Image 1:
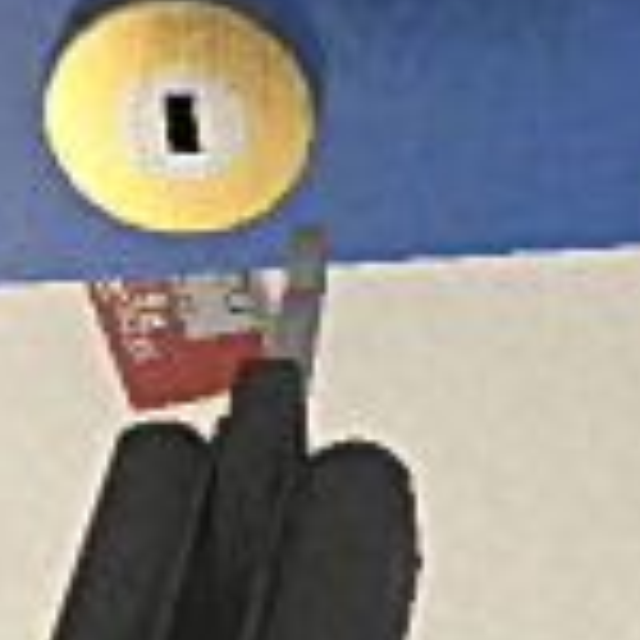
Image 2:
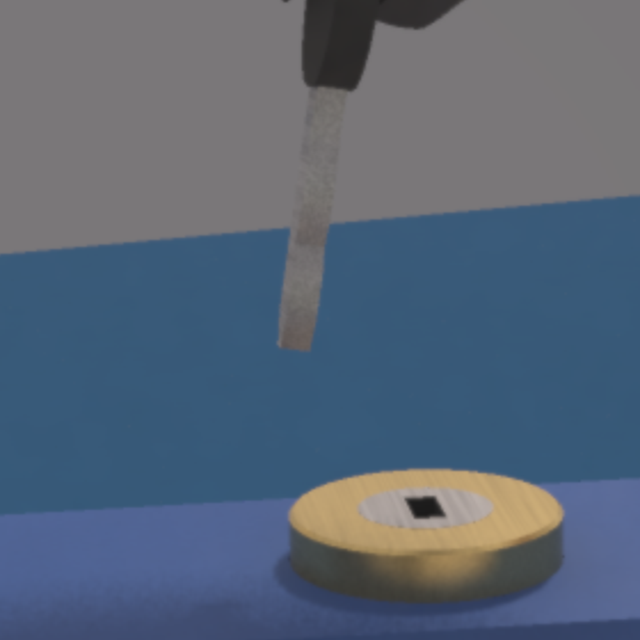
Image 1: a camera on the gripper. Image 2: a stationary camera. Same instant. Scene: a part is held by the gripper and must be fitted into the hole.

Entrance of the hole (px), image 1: x=181, y=124
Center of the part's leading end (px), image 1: x=313, y=232
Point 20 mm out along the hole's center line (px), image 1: x=183, y=236
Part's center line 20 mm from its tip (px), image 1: x=288, y=381
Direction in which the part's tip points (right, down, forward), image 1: [-0.04, -0.72, 0.70]
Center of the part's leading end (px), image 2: x=293, y=348
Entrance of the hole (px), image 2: x=425, y=507
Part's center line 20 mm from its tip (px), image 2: x=323, y=127
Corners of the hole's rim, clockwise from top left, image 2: x=403, y=498, x=435, y=496, x=447, y=517, x=414, y=519
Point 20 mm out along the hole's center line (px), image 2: x=421, y=292
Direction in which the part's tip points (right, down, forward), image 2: [-0.12, 0.98, 0.15]
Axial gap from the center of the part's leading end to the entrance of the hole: 14.7 mm
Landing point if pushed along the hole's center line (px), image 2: x=298, y=502
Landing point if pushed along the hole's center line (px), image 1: x=303, y=152
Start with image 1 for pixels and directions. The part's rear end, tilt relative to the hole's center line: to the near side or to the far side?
Far side
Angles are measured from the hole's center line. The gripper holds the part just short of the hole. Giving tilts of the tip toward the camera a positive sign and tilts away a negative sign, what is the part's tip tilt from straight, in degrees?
+6°
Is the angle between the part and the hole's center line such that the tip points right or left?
Right
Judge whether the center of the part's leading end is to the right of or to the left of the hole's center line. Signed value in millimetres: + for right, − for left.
11.2
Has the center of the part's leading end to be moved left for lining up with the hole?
Yes
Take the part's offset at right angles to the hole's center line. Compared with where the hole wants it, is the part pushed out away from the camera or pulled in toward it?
Pushed out
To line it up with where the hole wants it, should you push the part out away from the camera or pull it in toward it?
Pull in
